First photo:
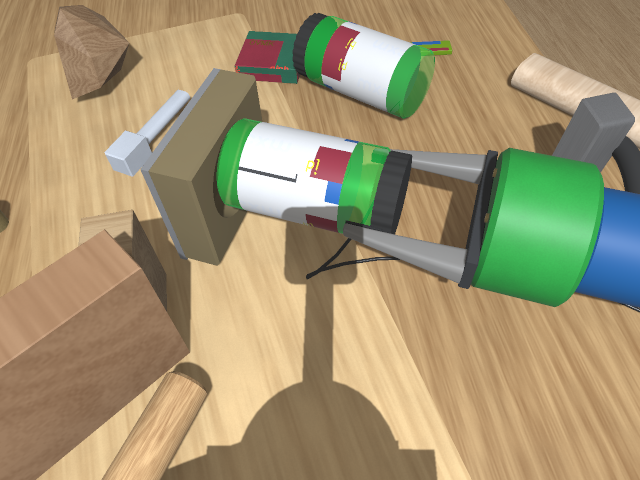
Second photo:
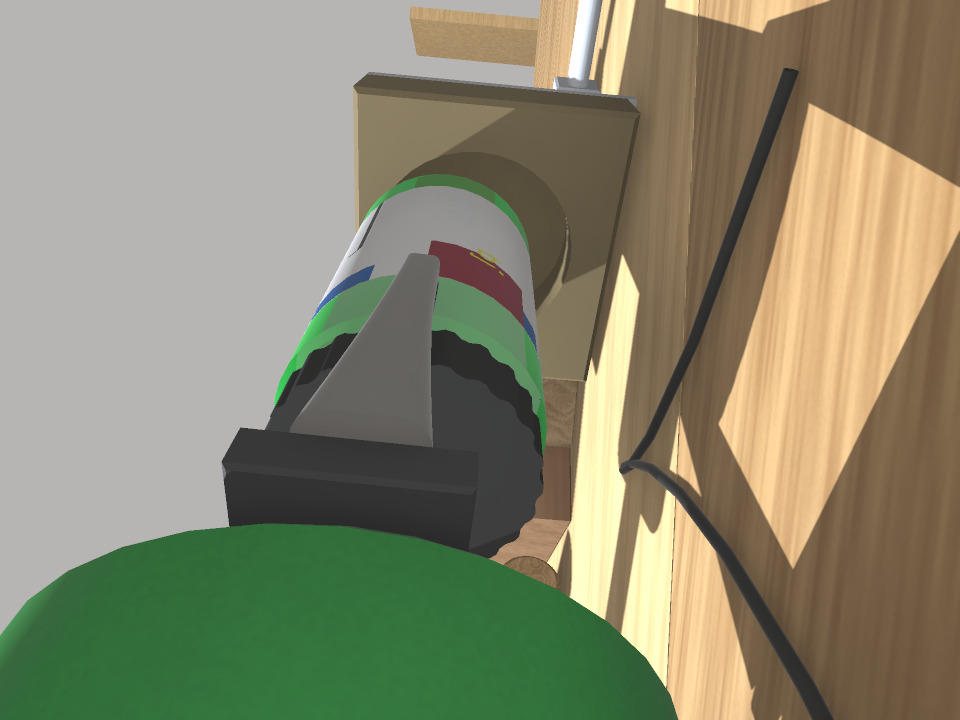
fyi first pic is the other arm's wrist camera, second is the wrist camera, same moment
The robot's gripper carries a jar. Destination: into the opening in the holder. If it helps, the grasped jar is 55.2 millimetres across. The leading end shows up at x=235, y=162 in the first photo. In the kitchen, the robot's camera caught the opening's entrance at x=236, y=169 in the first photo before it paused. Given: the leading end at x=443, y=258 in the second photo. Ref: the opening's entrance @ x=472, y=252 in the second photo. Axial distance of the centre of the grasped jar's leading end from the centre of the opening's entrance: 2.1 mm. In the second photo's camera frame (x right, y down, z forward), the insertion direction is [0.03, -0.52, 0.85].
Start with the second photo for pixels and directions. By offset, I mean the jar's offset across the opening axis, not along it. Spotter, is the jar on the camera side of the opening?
No
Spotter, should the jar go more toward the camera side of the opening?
Yes
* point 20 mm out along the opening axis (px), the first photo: x=265, y=176
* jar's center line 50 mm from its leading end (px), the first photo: x=311, y=179
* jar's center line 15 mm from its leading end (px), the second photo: x=439, y=277
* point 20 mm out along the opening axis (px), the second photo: x=470, y=277
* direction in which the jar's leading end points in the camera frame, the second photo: [0.03, -0.52, 0.85]
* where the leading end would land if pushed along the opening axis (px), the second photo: x=443, y=255
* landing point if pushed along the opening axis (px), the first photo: x=232, y=161
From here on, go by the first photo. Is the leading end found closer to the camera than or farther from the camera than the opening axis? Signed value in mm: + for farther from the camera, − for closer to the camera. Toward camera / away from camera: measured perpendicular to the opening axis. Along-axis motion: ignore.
-8
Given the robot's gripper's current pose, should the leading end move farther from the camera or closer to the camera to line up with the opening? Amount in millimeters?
farther, 8 mm
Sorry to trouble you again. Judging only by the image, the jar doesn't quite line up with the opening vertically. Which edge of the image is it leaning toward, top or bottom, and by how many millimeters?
Top, 4 mm
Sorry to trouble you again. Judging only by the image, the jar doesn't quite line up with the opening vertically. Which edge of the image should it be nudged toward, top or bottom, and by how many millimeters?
Bottom, 4 mm
